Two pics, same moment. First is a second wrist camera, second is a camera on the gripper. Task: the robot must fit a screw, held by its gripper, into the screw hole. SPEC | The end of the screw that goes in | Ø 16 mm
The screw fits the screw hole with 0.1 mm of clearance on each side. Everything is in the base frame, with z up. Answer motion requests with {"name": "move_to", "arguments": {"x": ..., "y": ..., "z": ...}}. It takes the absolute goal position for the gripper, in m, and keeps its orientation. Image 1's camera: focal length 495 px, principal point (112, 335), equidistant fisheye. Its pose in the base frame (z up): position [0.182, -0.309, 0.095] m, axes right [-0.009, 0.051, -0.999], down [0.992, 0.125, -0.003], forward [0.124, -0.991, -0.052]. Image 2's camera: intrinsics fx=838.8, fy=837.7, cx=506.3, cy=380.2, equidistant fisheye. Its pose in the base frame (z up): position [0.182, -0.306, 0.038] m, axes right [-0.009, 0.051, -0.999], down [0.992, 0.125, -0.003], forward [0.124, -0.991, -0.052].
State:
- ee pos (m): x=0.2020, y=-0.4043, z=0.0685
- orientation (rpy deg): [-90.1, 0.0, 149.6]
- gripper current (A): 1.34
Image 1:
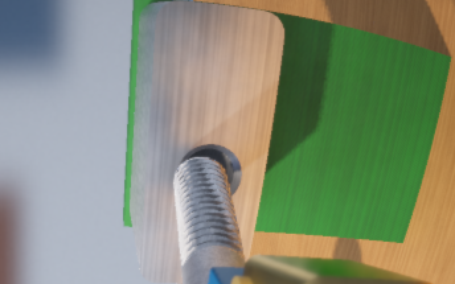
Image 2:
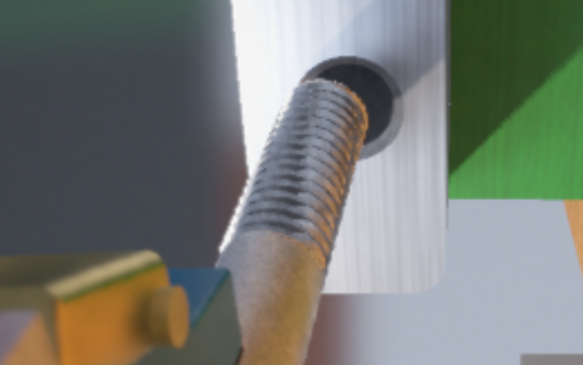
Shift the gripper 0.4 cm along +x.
{"name": "move_to", "arguments": {"x": 0.2060, "y": -0.4043, "z": 0.0685}}
